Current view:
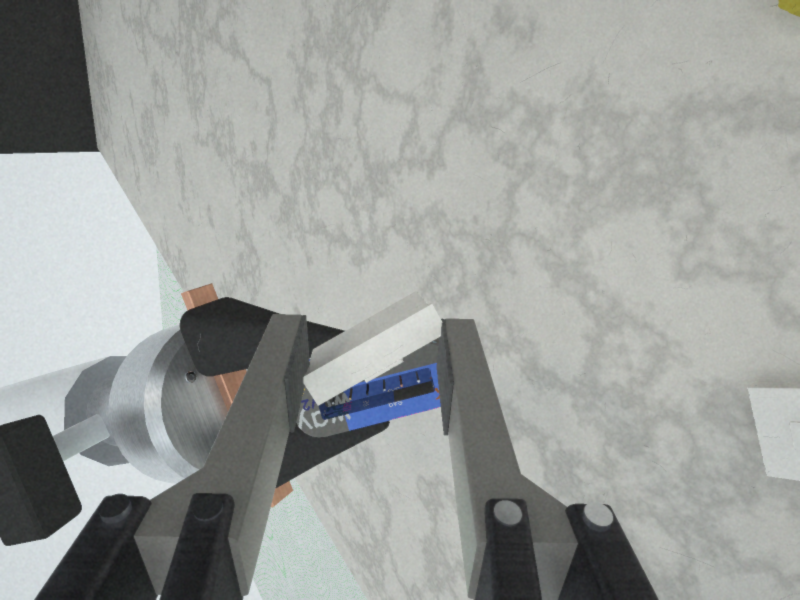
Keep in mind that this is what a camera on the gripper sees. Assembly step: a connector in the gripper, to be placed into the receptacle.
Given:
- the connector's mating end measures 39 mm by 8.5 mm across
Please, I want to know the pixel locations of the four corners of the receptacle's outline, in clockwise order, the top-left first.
[315, 396], [429, 367], [435, 391], [322, 420]

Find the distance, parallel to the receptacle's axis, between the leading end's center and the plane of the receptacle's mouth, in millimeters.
2.4 mm

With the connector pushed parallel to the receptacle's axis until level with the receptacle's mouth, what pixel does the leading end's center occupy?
[370, 329]

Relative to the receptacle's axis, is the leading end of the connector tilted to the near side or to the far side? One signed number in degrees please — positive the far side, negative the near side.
1

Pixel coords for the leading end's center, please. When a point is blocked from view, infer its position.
[370, 331]

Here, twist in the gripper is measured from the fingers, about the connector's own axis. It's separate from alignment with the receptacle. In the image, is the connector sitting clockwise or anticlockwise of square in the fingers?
anticlockwise

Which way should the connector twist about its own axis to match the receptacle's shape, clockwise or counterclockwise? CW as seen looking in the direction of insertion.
Clockwise

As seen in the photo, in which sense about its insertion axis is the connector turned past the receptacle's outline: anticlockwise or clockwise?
anticlockwise

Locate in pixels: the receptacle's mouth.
[375, 393]

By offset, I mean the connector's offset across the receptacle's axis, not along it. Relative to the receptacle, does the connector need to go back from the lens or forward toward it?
Back from the lens, 22.3 mm.

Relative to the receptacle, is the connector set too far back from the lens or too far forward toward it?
Too far forward toward the lens, 22.3 mm.

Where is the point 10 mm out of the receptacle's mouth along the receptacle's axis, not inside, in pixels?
[375, 405]

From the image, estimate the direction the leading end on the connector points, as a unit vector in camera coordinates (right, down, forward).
[-0.09, -0.17, 0.98]

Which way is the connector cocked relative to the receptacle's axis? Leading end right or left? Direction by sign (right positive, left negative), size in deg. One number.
-3

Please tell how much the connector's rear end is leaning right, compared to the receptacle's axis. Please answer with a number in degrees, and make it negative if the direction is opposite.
3
